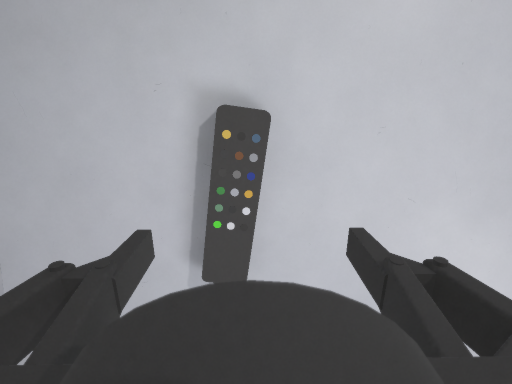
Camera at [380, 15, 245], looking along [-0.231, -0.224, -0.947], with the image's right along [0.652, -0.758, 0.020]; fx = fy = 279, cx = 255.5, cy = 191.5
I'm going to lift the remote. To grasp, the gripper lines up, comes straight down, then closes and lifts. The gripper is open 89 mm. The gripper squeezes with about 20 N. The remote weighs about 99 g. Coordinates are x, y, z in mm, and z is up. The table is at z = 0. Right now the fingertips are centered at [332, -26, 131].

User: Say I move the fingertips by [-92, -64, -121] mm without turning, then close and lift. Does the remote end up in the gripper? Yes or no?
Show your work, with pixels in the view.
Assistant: Open fingertips: [194, 282] and [284, 281]
Their height above the table: 10 mm
Way in: clear.
The fingers overlap it by 7 mm from their tips.
They only catch its edge, so the first finger pushes it aside.
Answer: No

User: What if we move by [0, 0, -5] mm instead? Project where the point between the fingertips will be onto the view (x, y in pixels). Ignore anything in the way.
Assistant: [250, 237]

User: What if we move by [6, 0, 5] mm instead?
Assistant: [259, 239]
